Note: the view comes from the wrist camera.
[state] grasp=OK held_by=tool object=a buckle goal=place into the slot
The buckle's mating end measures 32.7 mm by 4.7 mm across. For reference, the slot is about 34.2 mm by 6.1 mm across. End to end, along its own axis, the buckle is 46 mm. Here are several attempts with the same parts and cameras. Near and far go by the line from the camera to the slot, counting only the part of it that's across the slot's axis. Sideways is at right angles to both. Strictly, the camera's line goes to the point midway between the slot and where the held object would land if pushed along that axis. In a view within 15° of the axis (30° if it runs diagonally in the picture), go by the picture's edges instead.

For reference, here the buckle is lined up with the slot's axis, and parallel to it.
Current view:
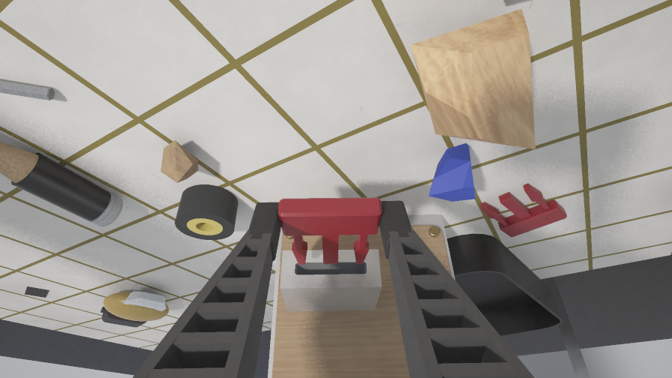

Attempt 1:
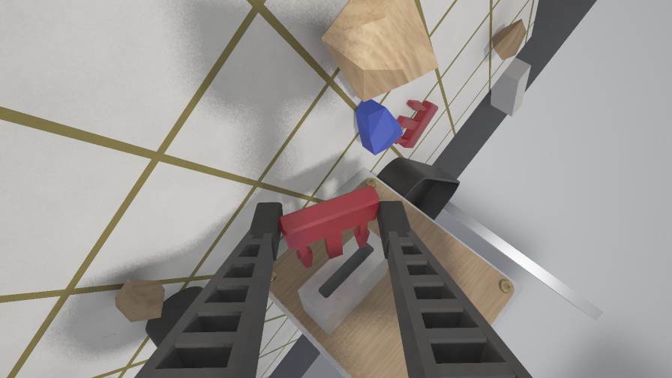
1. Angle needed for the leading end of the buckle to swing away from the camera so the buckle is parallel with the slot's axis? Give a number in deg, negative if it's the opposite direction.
-2.7
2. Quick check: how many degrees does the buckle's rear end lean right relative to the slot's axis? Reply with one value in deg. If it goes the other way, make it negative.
-1.3
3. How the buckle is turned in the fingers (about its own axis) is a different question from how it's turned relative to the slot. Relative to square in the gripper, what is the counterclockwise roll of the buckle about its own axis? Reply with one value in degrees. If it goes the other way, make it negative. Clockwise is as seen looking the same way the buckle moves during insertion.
19.7
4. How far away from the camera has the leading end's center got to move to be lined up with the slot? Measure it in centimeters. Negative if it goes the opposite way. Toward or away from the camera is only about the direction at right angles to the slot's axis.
-0.4
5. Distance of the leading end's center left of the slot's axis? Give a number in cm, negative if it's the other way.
0.6
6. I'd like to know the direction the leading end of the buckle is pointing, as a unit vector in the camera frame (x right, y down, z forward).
[0.04, 0.49, 0.87]

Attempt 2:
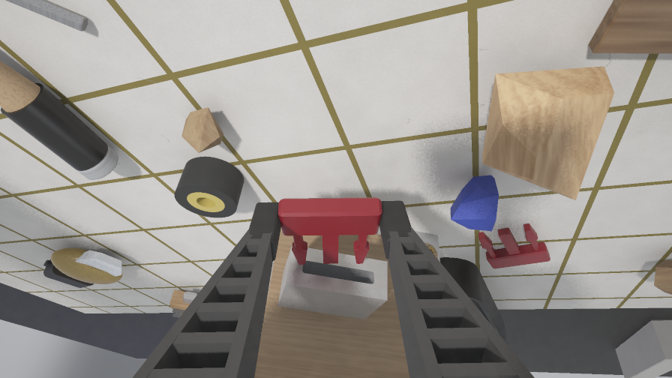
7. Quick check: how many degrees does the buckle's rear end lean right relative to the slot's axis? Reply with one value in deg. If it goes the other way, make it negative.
-11.9
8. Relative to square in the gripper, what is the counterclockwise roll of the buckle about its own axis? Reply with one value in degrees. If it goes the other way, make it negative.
0.0
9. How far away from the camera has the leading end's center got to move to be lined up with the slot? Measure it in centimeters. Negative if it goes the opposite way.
-0.1
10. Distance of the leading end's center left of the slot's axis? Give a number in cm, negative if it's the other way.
0.6
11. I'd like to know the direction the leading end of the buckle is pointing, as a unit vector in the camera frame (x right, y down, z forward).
[-0.01, 0.57, 0.82]

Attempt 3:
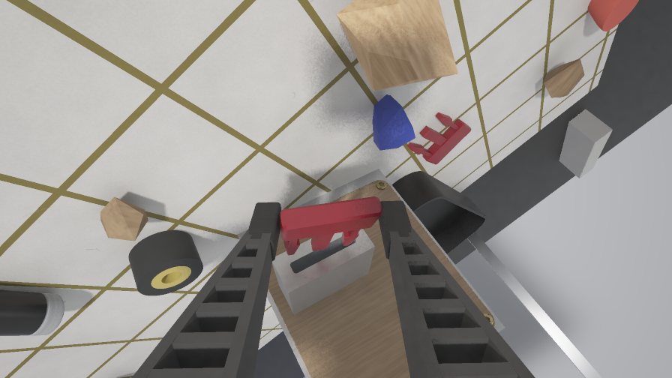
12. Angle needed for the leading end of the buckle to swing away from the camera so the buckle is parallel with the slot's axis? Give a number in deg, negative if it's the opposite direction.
-10.8
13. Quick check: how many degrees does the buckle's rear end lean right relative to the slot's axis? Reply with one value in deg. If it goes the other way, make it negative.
7.3
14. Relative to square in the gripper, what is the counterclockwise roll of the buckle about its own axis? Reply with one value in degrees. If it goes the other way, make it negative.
10.9
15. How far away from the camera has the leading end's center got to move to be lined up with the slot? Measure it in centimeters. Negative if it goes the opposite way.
0.0
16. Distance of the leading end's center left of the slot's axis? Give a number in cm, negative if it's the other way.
0.2
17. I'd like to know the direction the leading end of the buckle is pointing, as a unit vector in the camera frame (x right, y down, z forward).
[-0.16, 0.40, 0.91]

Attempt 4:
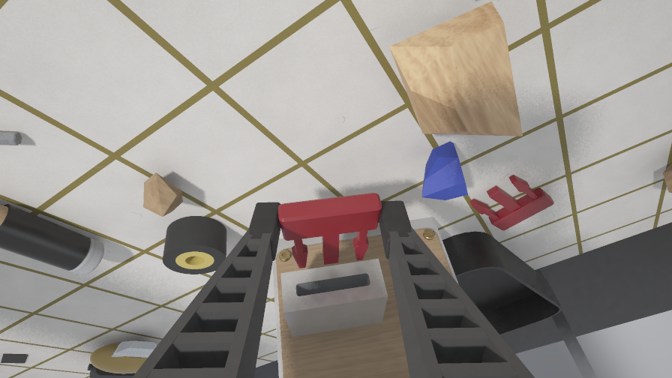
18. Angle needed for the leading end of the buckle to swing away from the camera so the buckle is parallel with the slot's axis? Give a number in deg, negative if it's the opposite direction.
-3.3
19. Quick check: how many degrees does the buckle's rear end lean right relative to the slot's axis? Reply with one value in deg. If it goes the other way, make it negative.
1.4
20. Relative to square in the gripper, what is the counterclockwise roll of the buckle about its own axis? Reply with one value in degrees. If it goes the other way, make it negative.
7.4
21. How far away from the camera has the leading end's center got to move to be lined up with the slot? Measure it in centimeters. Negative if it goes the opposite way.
-0.8
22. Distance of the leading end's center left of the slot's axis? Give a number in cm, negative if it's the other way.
0.0
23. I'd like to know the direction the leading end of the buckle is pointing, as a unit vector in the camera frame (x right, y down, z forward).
[-0.01, 0.57, 0.82]

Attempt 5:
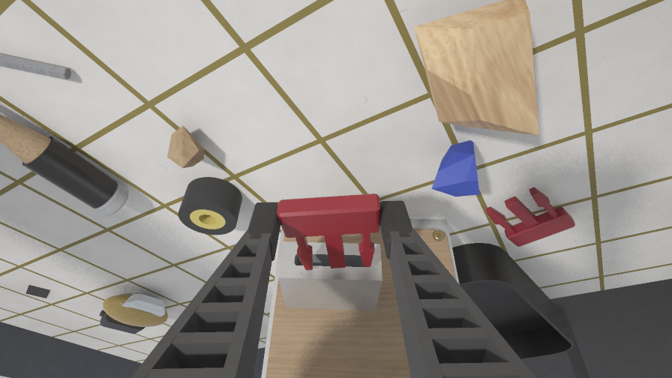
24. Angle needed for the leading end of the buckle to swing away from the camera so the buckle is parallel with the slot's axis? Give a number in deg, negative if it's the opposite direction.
-0.8
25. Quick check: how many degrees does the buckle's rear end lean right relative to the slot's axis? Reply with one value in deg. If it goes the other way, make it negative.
-5.2
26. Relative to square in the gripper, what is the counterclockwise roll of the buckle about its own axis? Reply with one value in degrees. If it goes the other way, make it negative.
0.0
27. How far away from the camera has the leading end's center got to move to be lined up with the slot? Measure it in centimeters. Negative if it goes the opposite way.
0.5
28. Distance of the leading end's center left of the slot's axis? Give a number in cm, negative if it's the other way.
-0.3
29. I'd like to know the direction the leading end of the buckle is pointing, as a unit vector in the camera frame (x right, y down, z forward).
[0.08, 0.62, 0.78]

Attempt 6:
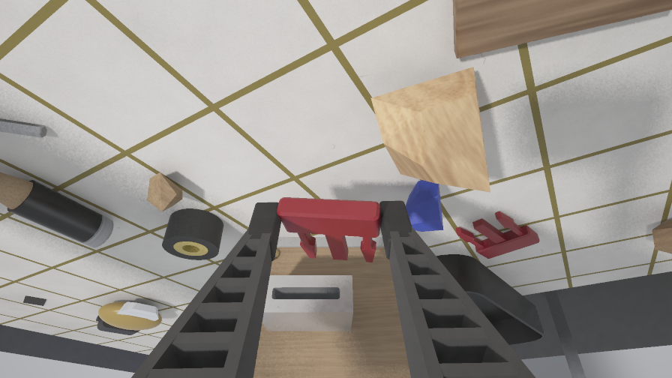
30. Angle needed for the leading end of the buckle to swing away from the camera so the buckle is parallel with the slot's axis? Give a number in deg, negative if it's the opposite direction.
-2.6
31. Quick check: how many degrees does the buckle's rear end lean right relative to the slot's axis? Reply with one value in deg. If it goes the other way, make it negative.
-7.3
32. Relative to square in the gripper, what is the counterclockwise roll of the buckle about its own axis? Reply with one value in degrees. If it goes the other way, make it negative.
-7.9
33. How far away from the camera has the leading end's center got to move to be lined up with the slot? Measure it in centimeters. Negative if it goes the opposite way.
-0.7
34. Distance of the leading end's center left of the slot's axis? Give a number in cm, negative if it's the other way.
-1.8
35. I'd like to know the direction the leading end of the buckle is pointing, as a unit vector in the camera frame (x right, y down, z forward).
[0.12, 0.52, 0.85]

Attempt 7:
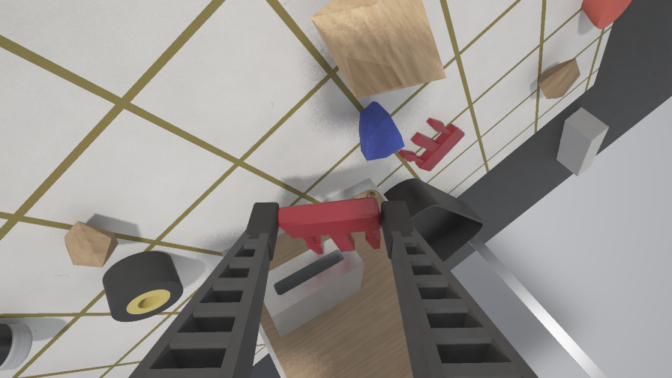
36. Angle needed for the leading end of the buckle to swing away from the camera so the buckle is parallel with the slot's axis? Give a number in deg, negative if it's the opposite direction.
-9.5
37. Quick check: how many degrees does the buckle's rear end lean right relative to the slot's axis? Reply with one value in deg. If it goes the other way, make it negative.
-12.3
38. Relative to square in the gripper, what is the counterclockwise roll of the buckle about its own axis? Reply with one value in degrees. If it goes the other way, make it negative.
1.0
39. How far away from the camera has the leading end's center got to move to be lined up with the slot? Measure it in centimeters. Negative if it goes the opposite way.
-1.0
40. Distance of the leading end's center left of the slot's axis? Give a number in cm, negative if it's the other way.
-1.8
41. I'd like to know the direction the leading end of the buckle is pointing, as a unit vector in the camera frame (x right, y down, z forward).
[0.20, 0.41, 0.89]
